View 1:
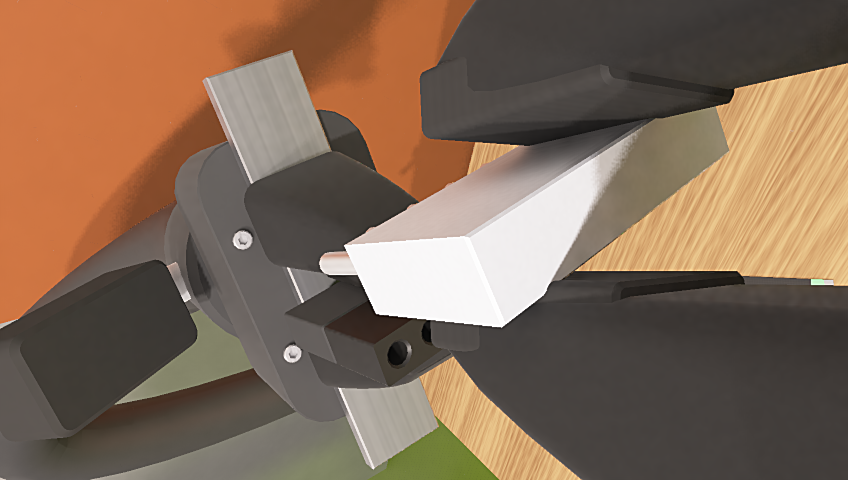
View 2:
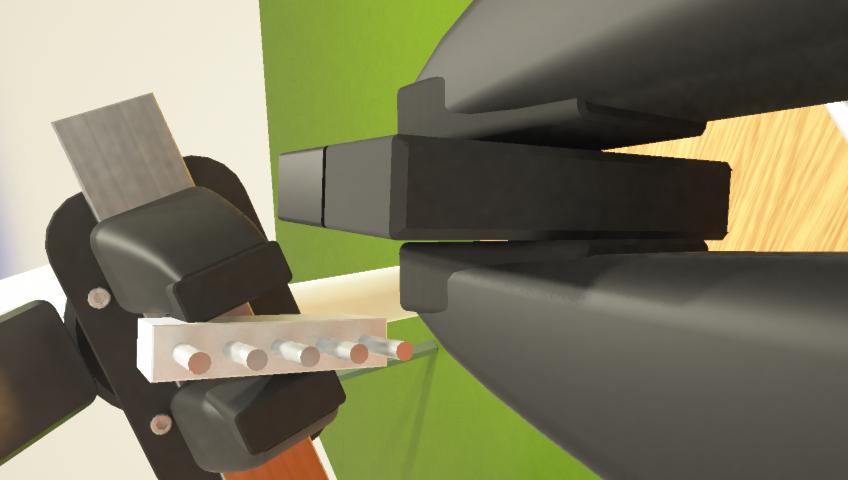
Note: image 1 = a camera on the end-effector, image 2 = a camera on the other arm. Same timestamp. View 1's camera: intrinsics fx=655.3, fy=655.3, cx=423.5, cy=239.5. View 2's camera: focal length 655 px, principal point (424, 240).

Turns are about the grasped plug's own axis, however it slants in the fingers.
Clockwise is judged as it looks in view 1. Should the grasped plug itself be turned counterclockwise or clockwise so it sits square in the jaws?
clockwise

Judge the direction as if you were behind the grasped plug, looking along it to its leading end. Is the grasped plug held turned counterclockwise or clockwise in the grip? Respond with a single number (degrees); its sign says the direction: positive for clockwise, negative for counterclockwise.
-25

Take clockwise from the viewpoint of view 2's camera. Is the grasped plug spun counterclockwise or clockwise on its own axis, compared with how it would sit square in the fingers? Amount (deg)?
clockwise, 25 degrees

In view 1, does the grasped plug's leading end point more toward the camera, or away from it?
away
